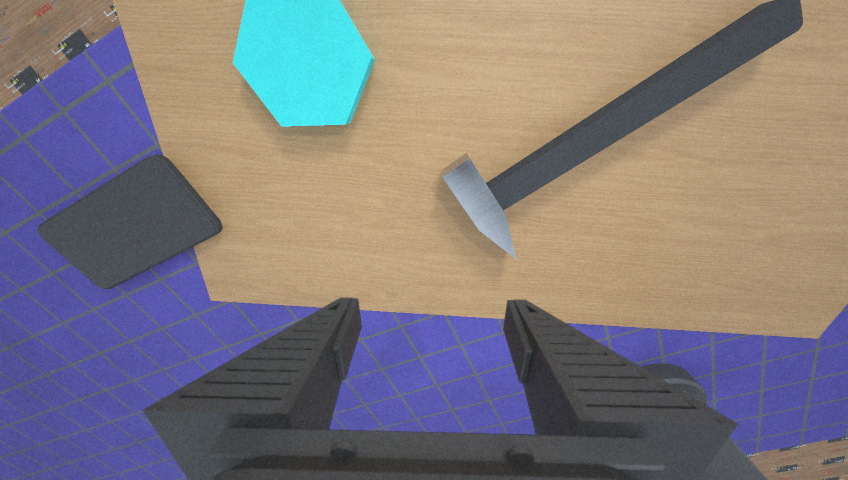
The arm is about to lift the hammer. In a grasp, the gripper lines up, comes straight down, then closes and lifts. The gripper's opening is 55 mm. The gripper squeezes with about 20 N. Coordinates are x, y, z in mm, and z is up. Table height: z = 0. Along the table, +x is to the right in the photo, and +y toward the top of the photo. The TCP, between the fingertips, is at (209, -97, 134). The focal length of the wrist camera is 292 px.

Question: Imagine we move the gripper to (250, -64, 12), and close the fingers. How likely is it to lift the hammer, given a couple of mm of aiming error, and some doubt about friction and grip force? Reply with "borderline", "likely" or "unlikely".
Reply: unlikely

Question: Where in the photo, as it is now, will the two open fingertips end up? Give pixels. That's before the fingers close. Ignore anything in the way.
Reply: (452, 164) and (531, 163)

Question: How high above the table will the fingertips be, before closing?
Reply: 12 mm

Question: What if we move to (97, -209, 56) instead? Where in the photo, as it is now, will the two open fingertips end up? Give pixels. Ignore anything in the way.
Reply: (256, 356) and (324, 357)

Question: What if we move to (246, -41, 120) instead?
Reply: (462, 158) and (627, 158)

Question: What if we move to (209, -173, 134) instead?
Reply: (375, 433) and (486, 436)

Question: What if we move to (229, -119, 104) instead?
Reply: (417, 309) and (527, 310)
